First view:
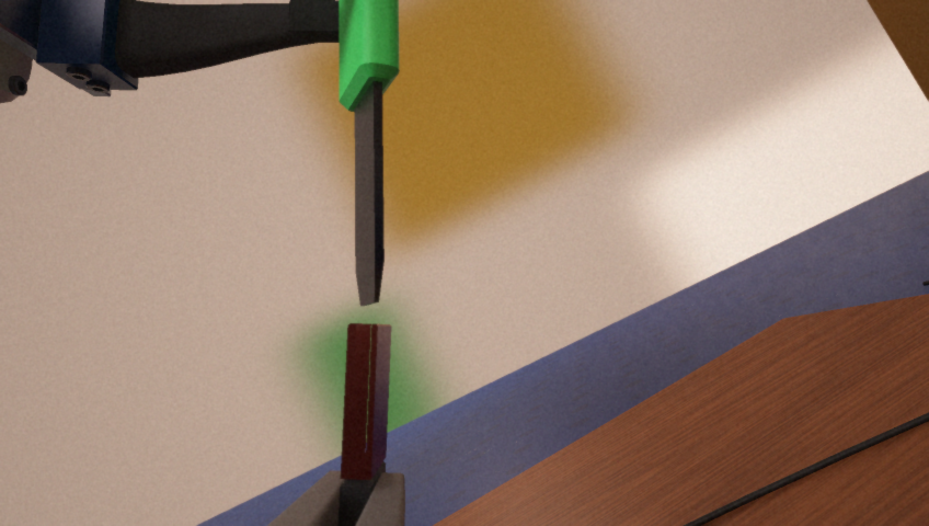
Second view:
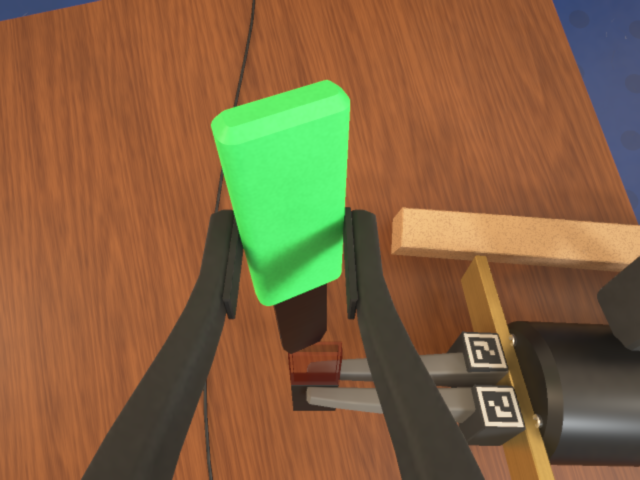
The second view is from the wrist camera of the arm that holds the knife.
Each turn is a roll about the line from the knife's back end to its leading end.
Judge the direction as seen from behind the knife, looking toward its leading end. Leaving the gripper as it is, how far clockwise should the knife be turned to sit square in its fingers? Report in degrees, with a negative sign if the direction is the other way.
24

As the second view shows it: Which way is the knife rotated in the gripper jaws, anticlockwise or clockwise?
Anticlockwise

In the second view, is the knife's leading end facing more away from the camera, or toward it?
Away
